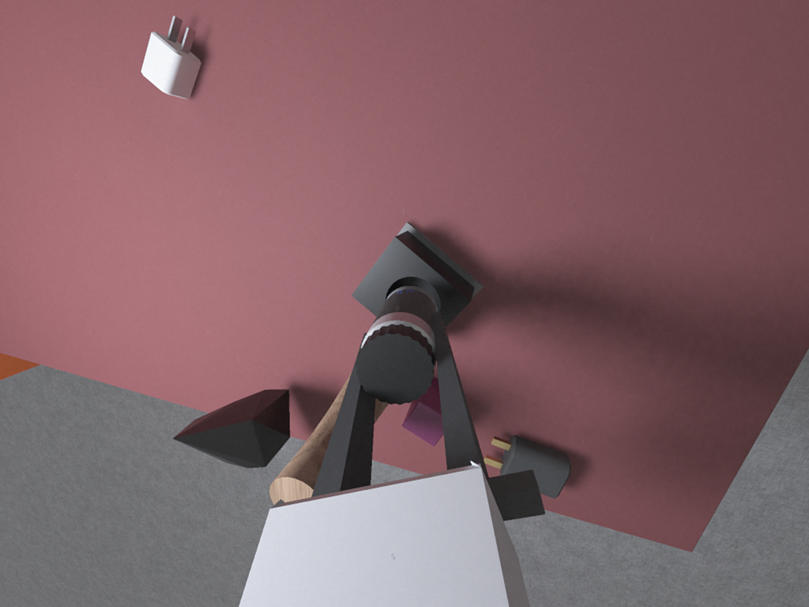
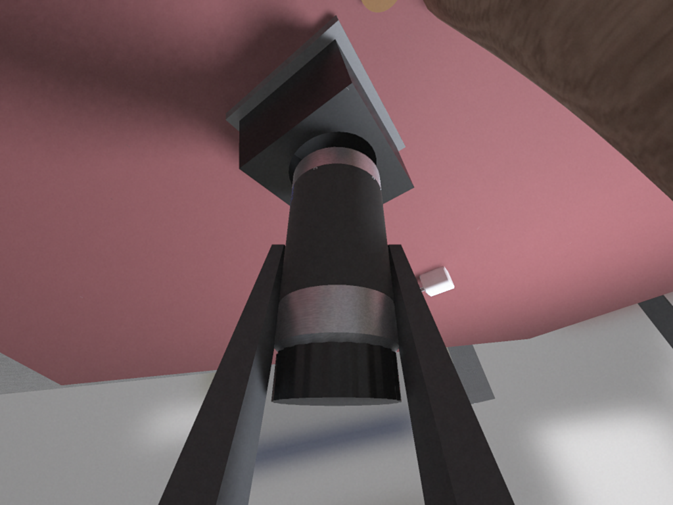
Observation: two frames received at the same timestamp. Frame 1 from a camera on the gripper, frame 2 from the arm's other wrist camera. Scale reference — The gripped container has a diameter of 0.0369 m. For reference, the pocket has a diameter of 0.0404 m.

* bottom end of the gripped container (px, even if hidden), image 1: (410, 311)
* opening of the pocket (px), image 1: (412, 304)
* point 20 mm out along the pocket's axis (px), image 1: (404, 314)
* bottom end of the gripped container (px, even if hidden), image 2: (336, 180)
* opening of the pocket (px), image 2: (333, 171)
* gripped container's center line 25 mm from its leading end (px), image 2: (336, 226)
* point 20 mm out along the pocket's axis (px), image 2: (341, 204)
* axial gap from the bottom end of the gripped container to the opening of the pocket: 8.1 mm
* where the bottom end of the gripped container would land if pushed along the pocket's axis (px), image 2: (333, 167)
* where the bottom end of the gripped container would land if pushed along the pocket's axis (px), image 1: (413, 307)
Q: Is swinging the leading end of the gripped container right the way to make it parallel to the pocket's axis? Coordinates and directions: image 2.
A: no
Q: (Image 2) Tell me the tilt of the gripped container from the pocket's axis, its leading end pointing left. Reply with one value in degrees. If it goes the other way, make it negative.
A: -10
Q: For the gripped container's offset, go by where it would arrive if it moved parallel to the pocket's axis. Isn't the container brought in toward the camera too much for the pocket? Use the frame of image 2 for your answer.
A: Yes
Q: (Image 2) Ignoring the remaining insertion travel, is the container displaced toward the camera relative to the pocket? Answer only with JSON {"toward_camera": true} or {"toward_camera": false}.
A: {"toward_camera": true}
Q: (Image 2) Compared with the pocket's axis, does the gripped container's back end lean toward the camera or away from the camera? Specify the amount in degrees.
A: 2° toward
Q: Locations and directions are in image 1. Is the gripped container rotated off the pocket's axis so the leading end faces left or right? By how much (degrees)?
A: 10° left
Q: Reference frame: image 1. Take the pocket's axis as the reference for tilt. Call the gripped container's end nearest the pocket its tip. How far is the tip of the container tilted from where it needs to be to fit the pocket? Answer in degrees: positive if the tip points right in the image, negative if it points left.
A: -10°
